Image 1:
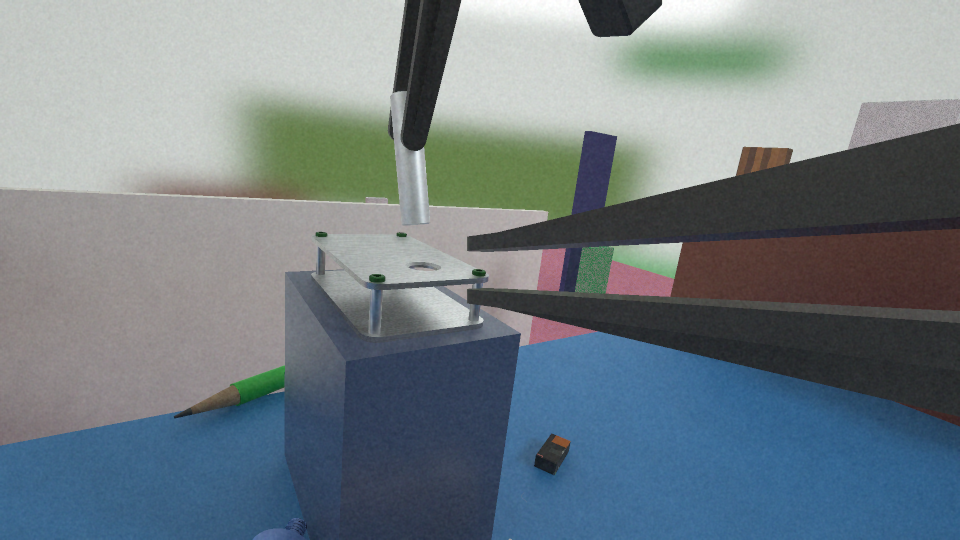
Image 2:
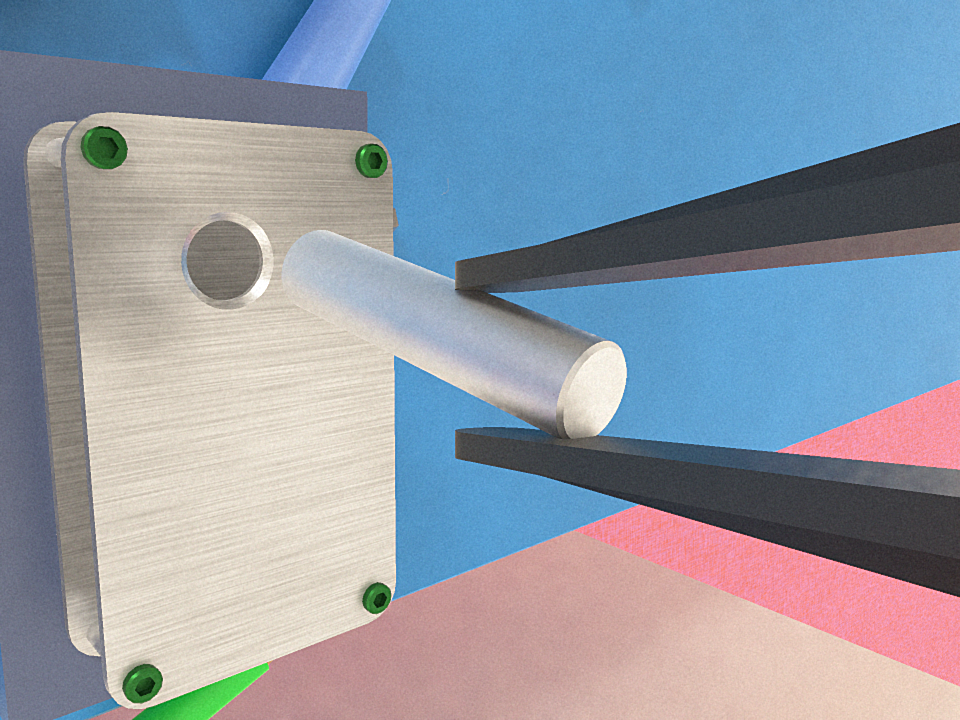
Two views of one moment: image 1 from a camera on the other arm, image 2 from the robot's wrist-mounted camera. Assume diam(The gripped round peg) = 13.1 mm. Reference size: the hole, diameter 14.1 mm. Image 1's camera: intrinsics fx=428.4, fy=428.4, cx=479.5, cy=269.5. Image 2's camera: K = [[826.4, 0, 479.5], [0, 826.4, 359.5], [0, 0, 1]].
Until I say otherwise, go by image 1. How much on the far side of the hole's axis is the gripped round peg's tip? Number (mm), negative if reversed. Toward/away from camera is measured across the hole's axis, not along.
-2.2

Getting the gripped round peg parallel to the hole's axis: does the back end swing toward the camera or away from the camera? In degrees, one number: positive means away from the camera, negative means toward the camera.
-8

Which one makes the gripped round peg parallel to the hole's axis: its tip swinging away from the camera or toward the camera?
away

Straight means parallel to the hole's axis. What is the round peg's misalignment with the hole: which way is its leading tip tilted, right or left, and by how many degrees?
Right, 9 degrees

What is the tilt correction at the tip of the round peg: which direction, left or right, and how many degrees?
Left, 9°

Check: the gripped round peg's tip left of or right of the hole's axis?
left

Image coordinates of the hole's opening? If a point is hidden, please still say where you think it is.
(423, 266)

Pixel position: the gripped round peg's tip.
(416, 224)

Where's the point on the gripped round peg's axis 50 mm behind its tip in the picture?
(406, 111)

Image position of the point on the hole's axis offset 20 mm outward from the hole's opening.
(426, 224)

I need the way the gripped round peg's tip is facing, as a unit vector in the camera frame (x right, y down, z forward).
[0.07, 0.99, 0.12]

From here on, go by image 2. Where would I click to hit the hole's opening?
(229, 261)

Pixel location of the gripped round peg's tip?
(314, 269)

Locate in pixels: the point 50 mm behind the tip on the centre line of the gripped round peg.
(549, 374)

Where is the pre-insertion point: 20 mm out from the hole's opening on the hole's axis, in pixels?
(284, 269)

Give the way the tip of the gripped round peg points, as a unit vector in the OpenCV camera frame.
[-0.71, -0.33, 0.63]

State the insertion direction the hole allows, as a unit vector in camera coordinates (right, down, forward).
[-0.66, -0.15, 0.74]

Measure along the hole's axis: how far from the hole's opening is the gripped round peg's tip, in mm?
19.8 mm

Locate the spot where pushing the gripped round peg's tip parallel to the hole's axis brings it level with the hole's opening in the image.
(257, 261)

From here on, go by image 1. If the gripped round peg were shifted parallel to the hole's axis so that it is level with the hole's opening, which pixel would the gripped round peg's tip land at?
(412, 266)
